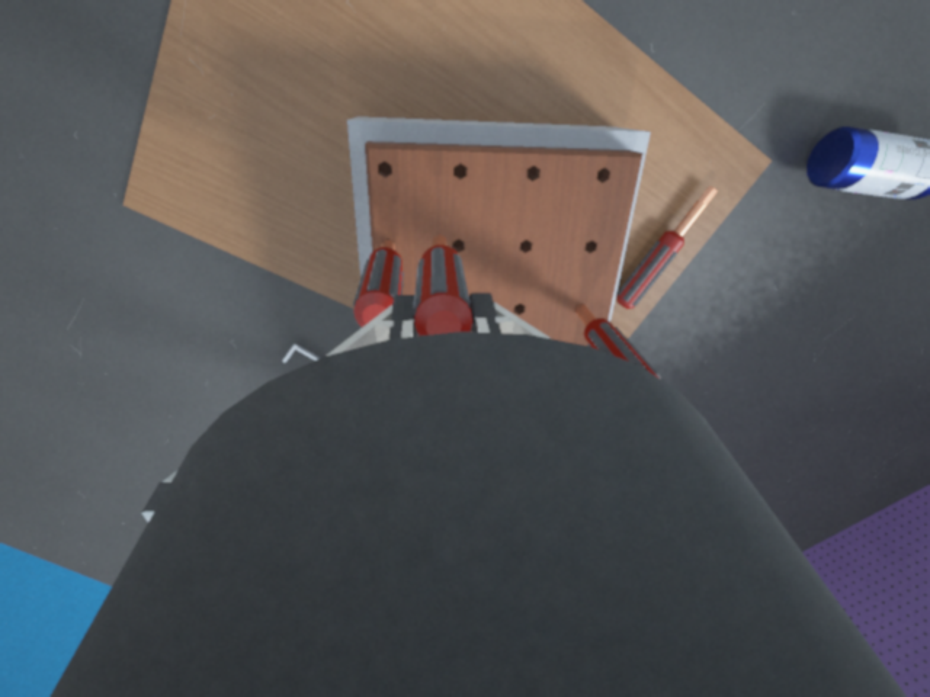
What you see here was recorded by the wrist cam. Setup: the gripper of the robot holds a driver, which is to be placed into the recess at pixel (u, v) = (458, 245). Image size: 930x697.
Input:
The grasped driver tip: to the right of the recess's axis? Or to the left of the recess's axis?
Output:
Left

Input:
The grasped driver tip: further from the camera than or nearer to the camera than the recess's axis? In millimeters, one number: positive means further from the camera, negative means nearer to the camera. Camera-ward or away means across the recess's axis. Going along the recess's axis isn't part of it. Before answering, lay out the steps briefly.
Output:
Tip at [439, 241], recess at [458, 245]
Gap along the axis ≈ 26.6 mm
Pushed straight in, it lands at [436, 226]
Its miss has a component of 24.3 px nearer to the camera
Scale that way ≈ 2.03 px/mm
Offset = 24.3 / 2.03 = 12.0 mm
Answer: -12.0

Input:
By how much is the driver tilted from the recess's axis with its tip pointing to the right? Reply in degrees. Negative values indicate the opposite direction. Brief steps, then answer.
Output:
Tip at [439, 241]
50 mm back along its center line: [441, 277]
If it were straight, that would be at [446, 283]
The difference has a component of 3.8 px to the left
At about 3.01 px/mm, that's 3.8 / 3.01 = 1.3 mm
Its rear end leans asin(1.3 / 50) = 1° that way, so its tip points to the right
Answer: 1

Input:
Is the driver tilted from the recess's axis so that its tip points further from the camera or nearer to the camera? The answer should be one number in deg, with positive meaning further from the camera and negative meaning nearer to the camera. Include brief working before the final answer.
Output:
If it were straight, the driver would be seen about 16° from end-on
It's seen about 14° from end-on
Its rear end leans 16 - 14 = 2° nearer to the camera, so its tip points further from the camera
Answer: 2
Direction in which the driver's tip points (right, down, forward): [-0.08, -0.45, 0.89]
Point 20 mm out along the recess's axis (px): [462, 258]
